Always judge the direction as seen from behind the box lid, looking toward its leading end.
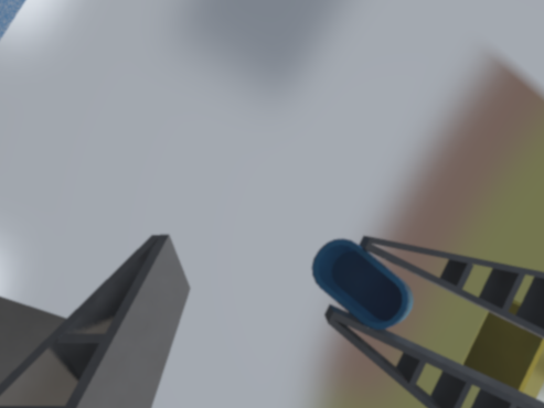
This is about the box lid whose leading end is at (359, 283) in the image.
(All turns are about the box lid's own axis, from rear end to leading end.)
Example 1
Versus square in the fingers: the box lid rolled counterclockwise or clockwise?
Counterclockwise
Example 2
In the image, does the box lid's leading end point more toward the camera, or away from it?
Toward
